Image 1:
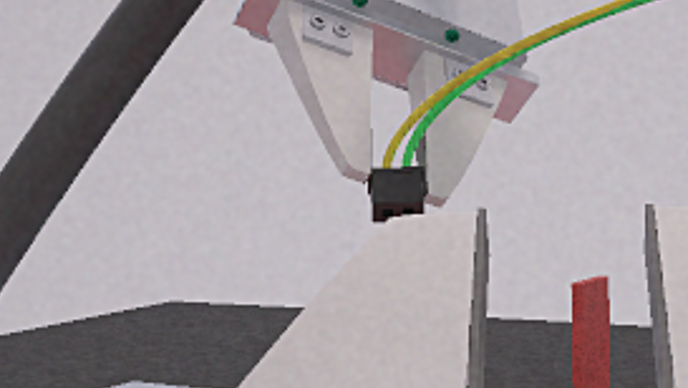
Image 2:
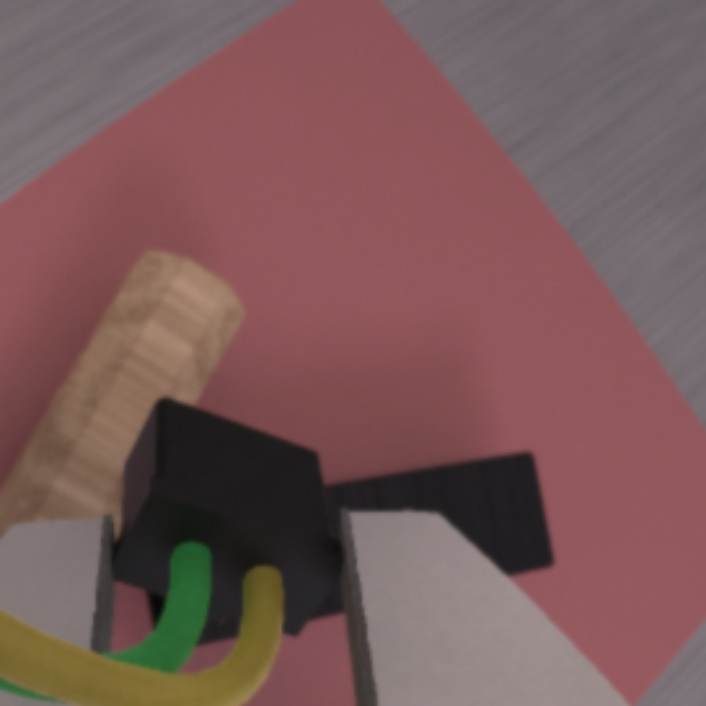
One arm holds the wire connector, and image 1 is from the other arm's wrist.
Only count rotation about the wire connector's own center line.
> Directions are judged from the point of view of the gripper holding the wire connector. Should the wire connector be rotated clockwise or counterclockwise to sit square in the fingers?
Counterclockwise
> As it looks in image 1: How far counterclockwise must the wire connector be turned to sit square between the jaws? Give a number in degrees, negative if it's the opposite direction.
-26
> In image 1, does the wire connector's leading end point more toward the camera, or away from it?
Toward
